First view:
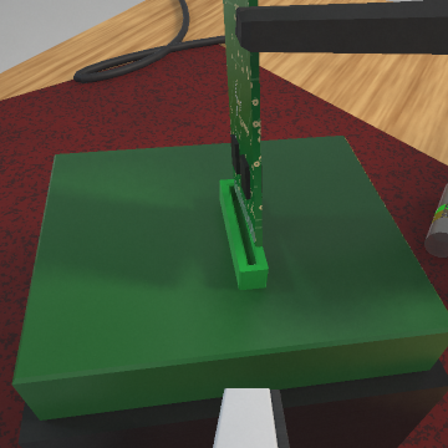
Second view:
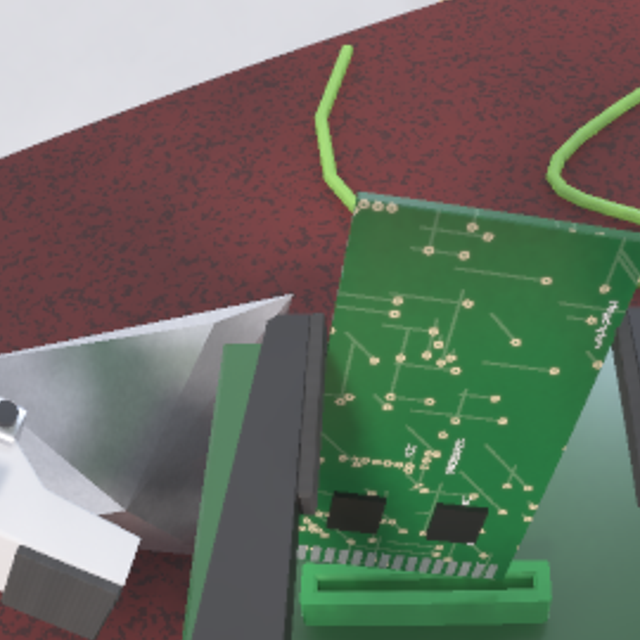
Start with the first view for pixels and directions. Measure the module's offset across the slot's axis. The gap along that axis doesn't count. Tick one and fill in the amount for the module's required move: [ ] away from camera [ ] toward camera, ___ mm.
Away from camera, 4.2 mm
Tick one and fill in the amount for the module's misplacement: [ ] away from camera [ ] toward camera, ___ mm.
Toward camera, 4.2 mm
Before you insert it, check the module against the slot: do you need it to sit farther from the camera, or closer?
Farther
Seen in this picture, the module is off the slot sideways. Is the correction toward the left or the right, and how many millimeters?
Toward the left, 1.2 mm
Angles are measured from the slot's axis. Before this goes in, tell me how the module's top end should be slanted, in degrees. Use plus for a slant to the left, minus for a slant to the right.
-5°
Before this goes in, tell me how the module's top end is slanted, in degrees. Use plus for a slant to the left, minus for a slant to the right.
+5°
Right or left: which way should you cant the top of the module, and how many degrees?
Right, 5 degrees
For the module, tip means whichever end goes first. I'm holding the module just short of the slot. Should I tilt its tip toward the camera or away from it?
Away from the camera.
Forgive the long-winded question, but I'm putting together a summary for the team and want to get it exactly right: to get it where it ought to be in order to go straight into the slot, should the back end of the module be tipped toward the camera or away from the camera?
Toward
